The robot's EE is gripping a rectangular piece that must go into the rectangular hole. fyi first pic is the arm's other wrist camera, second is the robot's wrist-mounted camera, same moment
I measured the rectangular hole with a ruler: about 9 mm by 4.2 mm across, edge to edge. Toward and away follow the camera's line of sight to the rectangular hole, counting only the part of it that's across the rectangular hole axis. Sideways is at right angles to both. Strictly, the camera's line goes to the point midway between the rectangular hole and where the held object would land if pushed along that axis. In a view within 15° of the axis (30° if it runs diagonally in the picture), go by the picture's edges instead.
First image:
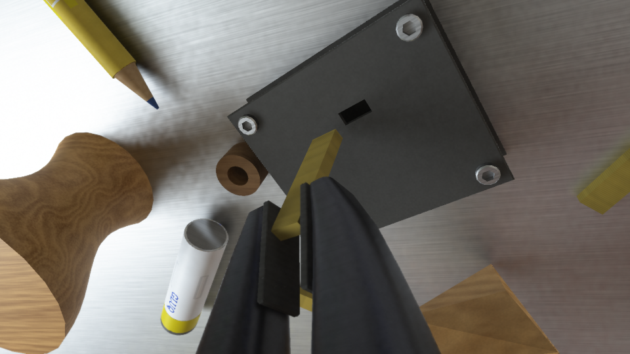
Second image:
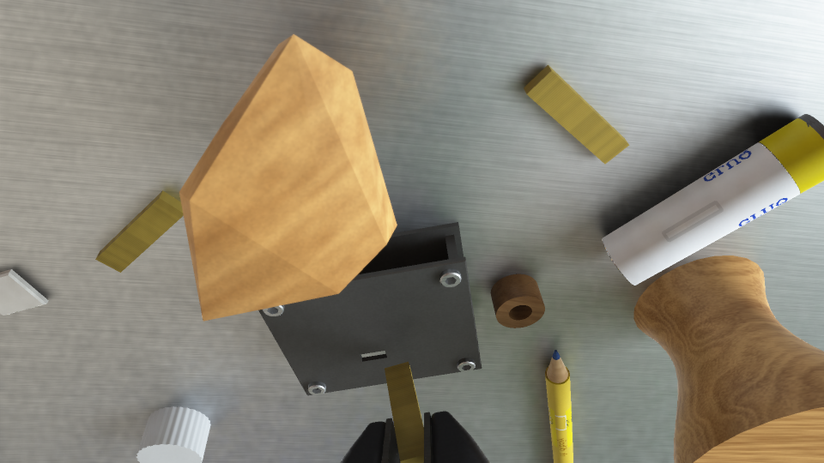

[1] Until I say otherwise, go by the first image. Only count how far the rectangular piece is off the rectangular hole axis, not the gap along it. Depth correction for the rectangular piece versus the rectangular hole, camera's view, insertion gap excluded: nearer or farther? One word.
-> nearer
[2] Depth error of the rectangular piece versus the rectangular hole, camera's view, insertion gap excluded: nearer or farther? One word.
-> farther
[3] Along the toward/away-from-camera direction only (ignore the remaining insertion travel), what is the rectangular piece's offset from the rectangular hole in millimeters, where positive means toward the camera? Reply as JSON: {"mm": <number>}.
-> {"mm": -8}
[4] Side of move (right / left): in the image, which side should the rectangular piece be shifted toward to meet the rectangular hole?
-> Right
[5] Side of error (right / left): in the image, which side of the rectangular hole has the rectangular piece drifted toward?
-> Left
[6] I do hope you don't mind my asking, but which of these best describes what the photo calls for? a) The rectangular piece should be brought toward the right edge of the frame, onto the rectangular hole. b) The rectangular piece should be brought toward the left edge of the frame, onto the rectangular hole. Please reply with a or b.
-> a
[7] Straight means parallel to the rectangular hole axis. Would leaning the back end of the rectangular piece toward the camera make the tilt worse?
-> No
